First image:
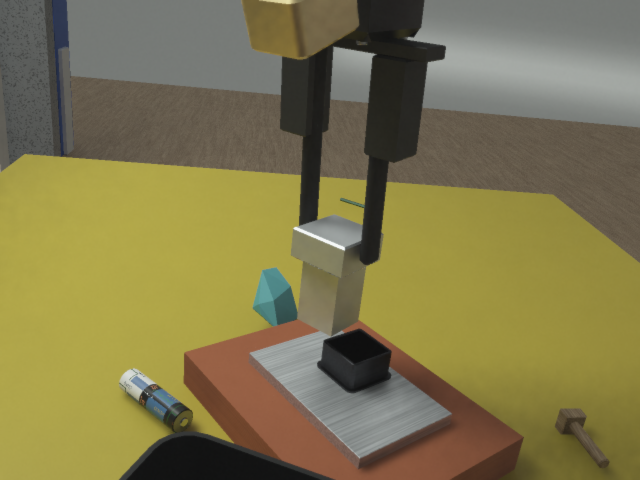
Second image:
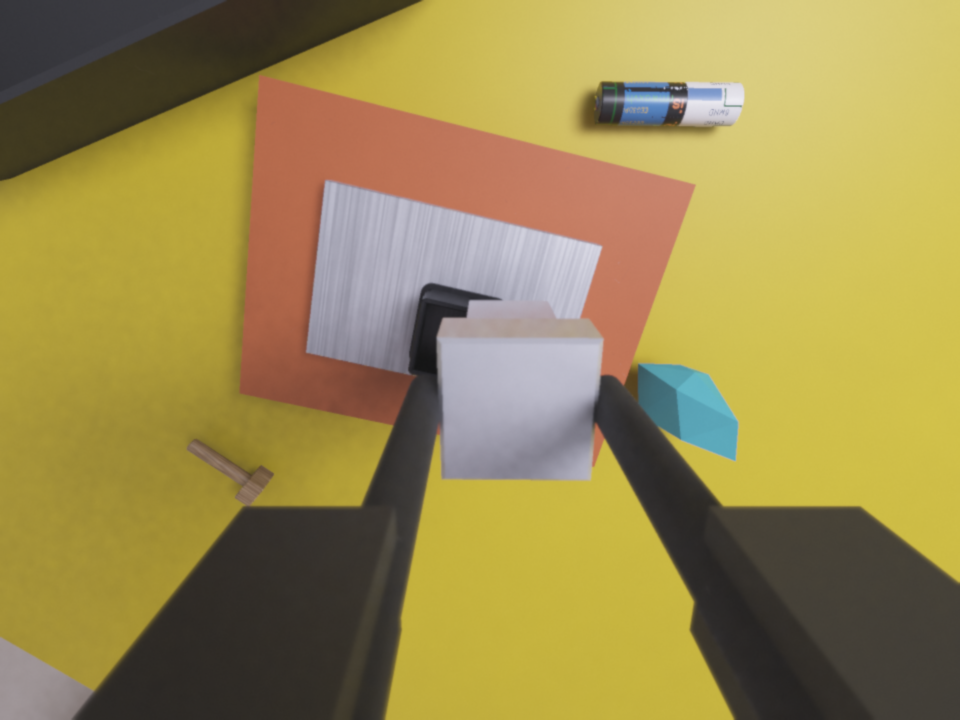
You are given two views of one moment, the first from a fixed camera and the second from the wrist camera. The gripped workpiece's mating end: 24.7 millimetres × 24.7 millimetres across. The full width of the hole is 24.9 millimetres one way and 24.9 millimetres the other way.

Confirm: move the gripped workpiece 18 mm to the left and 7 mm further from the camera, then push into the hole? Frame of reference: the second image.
Not yet. Twist the gripped workpiece 12.9° clockwise, as seen from its back end. Then make that move, and guide it straight in.
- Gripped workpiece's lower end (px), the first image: (327, 320)
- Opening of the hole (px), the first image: (357, 345)
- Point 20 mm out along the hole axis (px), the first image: (362, 314)
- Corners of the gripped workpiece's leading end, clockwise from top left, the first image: (297, 318), (324, 305), (358, 321), (331, 336)
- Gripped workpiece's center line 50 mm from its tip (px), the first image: (337, 239)
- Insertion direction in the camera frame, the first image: [-0.10, 0.92, 0.39]
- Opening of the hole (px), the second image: (454, 345)
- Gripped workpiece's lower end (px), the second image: (507, 337)
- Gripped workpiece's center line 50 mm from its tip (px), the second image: (516, 404)
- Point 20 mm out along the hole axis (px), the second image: (450, 366)
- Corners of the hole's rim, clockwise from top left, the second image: (426, 303), (497, 319), (481, 385), (413, 370)
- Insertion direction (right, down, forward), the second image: [0.01, -0.35, 0.94]
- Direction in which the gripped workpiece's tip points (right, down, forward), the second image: [0.01, -0.35, 0.94]
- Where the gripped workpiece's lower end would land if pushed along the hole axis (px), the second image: (506, 328)
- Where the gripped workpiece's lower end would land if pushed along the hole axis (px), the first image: (325, 336)
